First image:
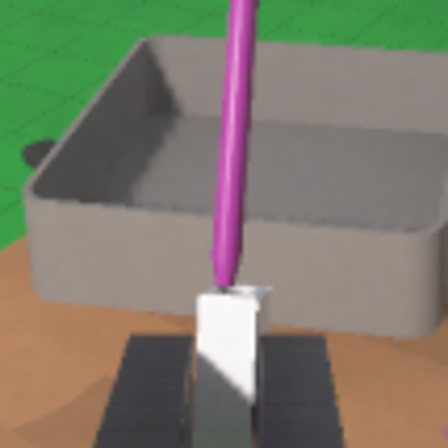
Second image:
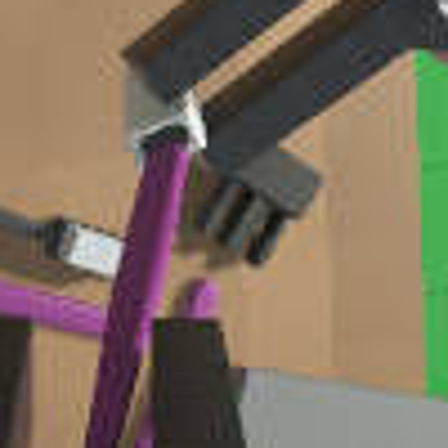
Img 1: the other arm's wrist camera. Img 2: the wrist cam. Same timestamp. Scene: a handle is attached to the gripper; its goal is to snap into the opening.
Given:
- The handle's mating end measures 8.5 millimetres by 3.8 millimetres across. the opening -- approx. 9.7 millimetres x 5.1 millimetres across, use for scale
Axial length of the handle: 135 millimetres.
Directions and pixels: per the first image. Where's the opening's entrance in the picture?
[236, 290]
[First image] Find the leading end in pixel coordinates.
[224, 286]
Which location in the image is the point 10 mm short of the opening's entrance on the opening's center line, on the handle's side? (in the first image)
[239, 220]
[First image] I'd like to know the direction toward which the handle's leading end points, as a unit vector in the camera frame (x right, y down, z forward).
[-0.06, 0.99, -0.13]
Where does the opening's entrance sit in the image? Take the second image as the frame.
[164, 142]
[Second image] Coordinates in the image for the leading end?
[168, 151]
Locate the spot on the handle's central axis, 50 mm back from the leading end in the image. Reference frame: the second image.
[137, 288]
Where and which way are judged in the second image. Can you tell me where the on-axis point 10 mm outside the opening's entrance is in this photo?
[165, 162]
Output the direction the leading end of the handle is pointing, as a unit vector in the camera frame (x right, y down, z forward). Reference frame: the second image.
[0.11, -0.32, 0.94]
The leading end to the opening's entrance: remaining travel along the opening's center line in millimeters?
0.5 mm
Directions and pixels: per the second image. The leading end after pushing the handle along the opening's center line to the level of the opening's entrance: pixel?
[168, 150]
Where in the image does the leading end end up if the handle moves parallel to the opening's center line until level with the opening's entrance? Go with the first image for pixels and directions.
[224, 289]
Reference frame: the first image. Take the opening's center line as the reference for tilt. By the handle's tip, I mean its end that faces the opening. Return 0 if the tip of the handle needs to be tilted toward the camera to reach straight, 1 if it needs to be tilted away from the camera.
1
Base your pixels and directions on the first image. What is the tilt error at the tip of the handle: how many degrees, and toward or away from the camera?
7° toward the camera
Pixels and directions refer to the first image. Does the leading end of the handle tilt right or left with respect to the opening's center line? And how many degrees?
left, 1°
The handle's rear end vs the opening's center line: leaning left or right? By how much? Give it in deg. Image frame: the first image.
right, 1°
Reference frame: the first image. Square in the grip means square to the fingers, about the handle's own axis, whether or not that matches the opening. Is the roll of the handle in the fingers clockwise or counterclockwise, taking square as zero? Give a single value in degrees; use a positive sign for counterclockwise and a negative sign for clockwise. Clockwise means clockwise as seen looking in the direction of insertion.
+31
